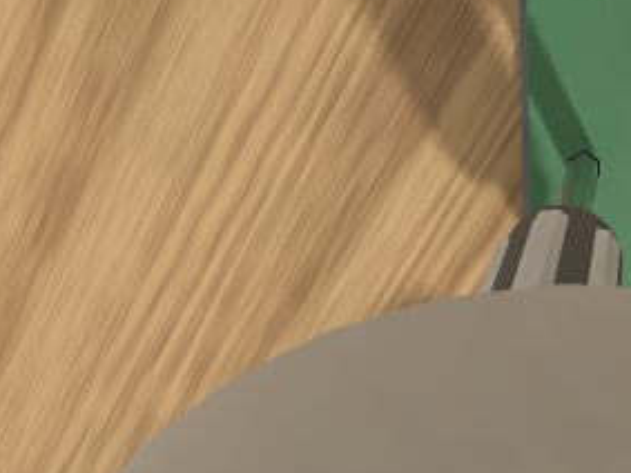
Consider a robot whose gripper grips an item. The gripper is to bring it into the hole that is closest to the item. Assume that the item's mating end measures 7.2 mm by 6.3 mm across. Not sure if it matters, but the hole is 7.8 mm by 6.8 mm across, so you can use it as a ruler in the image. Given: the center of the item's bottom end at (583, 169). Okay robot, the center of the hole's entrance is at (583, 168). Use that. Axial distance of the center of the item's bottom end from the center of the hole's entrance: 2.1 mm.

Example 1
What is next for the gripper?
It's lined up and straight, so slide it straight in.
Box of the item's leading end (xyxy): [571, 155, 595, 182]
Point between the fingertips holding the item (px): (534, 365)
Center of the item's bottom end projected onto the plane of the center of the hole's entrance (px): (583, 167)
